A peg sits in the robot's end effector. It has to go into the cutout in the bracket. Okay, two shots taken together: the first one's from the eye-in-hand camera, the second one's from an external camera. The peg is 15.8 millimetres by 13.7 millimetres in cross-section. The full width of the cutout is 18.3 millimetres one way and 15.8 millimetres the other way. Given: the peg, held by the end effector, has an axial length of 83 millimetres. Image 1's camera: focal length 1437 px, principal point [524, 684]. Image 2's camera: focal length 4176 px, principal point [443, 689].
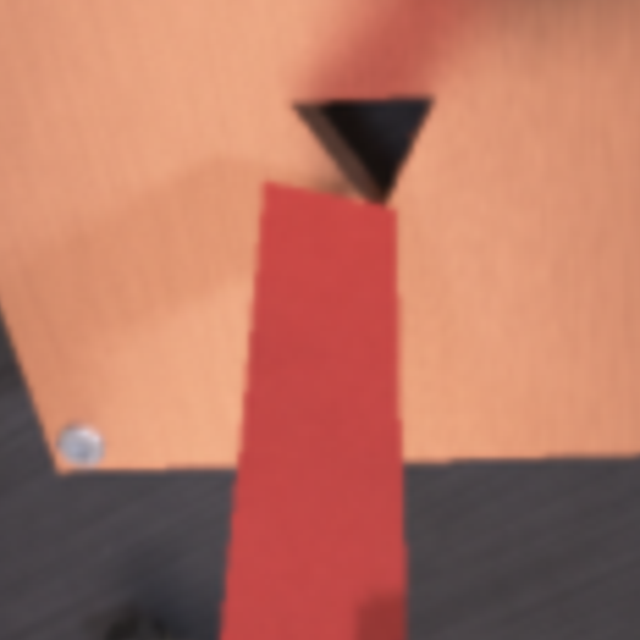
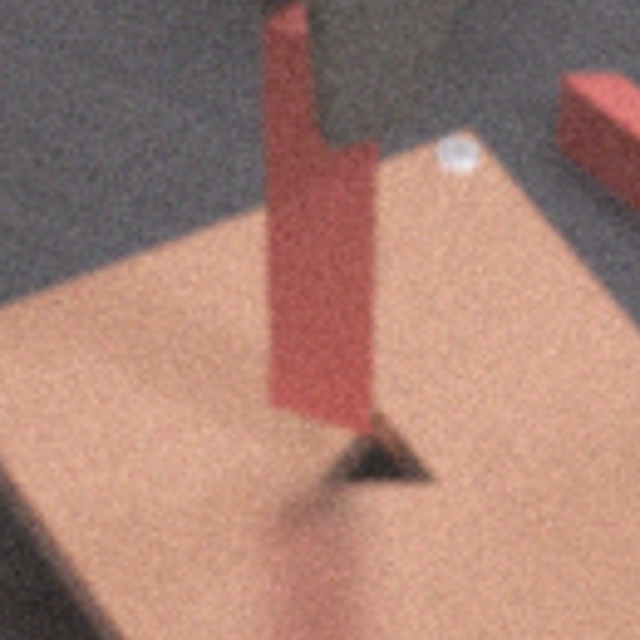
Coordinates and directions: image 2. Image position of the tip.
[331, 397]

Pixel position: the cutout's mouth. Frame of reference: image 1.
[368, 141]

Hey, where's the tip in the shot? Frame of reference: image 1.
[324, 228]

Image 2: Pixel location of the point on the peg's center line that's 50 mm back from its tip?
[332, 177]

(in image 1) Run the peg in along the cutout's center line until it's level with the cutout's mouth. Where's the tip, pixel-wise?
[335, 185]

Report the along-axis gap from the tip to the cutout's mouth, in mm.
11.1 mm

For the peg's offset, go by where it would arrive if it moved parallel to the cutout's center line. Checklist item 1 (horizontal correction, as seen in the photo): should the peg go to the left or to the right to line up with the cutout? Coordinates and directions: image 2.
Right

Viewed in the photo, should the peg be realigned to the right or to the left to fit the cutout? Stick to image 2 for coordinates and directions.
Right

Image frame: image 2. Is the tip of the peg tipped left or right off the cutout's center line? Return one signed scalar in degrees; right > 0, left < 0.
1

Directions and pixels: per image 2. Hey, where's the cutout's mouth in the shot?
[378, 458]

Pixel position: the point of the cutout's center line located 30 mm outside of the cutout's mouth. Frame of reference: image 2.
[384, 314]

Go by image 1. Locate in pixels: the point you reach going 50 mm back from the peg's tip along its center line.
[313, 508]

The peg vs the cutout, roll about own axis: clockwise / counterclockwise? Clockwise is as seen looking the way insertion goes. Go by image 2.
clockwise

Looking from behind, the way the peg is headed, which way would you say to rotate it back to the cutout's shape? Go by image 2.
Counterclockwise.

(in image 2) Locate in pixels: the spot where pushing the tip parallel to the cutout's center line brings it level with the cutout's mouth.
[329, 449]

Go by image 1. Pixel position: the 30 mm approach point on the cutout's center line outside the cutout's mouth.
[338, 265]

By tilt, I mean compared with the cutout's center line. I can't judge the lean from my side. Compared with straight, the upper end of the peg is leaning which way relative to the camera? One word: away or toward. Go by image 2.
toward
